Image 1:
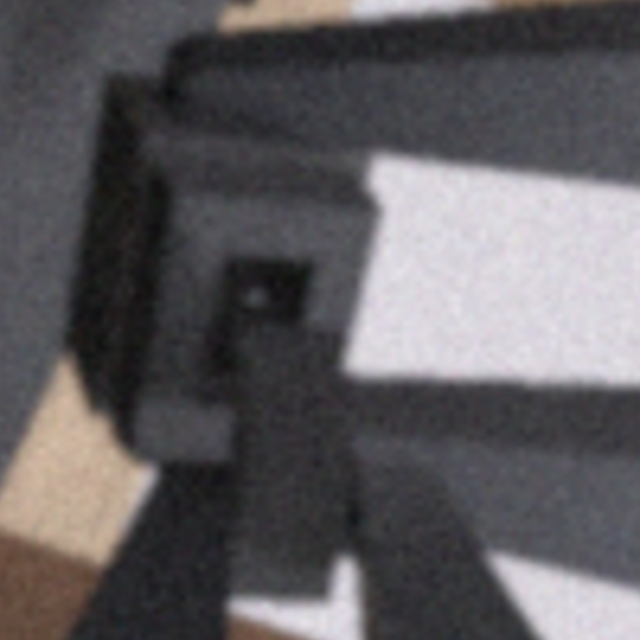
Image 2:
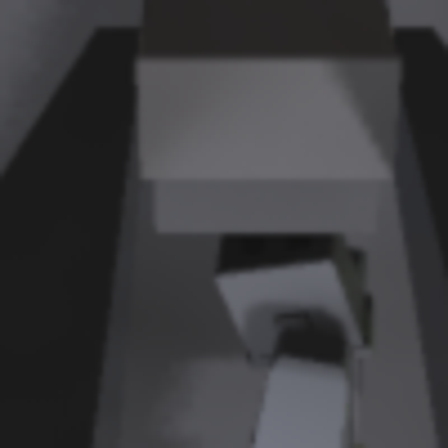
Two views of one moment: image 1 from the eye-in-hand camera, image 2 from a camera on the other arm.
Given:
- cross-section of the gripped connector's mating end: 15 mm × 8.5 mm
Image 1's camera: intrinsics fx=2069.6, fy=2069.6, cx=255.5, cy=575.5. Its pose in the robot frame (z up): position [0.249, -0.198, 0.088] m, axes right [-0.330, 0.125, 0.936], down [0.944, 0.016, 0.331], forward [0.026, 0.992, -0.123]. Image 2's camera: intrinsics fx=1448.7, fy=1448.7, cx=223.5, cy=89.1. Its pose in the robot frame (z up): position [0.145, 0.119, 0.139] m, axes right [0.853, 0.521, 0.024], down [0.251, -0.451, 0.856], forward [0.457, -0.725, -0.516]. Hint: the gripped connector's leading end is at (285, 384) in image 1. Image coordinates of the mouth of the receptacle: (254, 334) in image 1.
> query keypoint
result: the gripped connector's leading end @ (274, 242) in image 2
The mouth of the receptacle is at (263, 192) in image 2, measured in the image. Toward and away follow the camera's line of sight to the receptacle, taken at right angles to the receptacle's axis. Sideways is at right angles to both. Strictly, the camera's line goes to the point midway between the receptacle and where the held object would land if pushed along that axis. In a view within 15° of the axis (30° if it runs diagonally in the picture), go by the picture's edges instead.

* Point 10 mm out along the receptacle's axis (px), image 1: (284, 390)
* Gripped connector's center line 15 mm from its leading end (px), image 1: (287, 513)
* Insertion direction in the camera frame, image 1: [-0.26, -0.57, 0.78]
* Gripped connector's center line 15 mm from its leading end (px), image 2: (306, 321)
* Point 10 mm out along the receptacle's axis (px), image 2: (262, 260)
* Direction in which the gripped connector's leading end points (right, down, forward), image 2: [-0.30, -0.75, -0.60]
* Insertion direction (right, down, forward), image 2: [0.00, -0.89, -0.46]
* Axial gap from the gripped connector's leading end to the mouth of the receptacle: 6.5 mm
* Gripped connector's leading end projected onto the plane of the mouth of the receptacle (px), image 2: (275, 198)
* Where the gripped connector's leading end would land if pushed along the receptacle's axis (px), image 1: (266, 349)

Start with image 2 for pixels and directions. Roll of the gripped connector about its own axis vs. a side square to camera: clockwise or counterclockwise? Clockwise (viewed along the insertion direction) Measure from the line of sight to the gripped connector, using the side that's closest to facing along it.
Counterclockwise

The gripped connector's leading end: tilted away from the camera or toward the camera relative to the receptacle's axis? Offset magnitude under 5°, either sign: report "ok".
Toward

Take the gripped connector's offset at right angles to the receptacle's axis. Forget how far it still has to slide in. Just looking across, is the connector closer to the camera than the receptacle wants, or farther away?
closer

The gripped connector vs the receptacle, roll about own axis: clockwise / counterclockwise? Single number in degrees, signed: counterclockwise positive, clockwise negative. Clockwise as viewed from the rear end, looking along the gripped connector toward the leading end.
8.4

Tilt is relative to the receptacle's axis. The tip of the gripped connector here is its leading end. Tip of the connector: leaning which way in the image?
Left

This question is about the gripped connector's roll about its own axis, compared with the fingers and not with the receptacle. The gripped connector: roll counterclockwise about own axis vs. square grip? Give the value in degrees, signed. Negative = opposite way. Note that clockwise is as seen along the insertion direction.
-4.7

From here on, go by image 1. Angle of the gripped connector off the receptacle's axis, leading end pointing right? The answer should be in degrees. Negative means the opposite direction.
19.2

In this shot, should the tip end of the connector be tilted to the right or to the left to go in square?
It should be tilted to the left.

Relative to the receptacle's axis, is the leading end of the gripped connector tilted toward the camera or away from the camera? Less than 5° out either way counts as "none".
Toward

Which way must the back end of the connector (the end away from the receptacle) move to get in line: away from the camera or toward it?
Toward it

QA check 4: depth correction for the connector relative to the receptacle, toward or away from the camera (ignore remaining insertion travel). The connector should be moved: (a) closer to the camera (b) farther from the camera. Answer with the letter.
a

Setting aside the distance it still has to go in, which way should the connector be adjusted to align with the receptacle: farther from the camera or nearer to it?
Nearer
